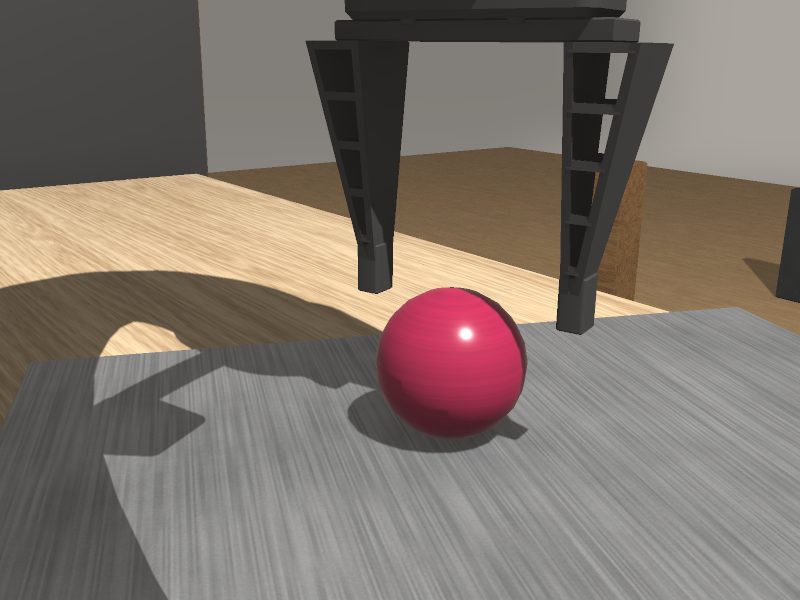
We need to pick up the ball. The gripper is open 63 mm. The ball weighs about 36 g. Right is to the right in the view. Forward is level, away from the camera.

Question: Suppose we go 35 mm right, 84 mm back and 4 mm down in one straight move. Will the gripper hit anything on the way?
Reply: Yes.
